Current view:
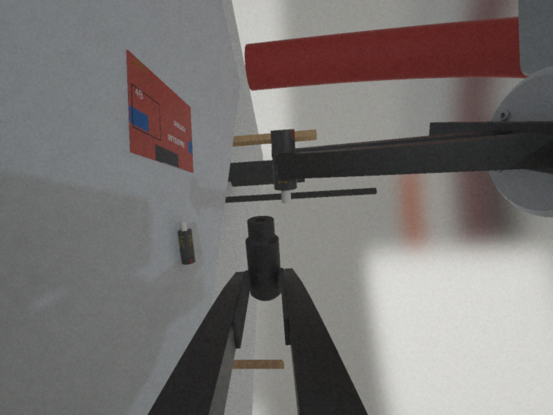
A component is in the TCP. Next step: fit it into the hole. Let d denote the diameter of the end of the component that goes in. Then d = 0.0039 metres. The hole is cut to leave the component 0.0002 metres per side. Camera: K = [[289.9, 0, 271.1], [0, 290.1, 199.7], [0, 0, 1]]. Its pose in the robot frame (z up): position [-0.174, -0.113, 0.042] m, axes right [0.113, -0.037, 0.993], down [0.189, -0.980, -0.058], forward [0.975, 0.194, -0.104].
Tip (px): (286, 202)
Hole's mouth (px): (260, 219)
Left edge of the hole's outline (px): (255, 220)
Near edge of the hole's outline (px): (260, 221)
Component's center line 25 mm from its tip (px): (283, 140)
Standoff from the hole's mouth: 6.6 mm
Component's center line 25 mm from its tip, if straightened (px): (283, 140)
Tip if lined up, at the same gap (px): (259, 204)
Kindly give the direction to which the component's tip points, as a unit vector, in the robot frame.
[0.44, -0.90, -0.02]
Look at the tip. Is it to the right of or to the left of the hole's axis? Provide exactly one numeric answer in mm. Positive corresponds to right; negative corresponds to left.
11.2
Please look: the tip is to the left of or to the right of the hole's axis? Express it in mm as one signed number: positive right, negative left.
11.2
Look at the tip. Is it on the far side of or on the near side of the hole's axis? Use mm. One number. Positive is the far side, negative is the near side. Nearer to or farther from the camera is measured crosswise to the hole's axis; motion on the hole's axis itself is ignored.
0.9
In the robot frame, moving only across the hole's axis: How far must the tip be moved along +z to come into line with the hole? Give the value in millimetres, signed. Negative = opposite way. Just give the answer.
-11.1
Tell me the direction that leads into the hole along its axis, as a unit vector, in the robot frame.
[0.44, -0.90, -0.02]
